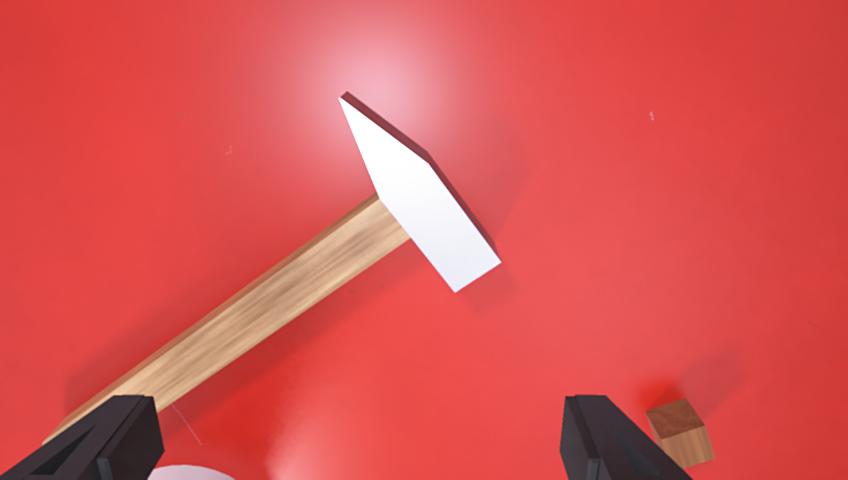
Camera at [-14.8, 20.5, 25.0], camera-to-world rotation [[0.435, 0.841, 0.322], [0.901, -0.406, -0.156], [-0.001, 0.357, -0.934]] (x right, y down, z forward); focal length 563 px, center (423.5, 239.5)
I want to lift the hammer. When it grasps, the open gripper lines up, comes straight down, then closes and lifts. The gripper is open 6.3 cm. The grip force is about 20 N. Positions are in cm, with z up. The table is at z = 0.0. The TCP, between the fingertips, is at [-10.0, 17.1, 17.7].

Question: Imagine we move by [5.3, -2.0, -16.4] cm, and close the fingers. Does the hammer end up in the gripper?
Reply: No

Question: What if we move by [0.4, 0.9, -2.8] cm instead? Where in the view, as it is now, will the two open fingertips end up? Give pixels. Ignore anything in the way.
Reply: [267, 328] and [578, 328]

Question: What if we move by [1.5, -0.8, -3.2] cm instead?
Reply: [231, 389] and [516, 389]
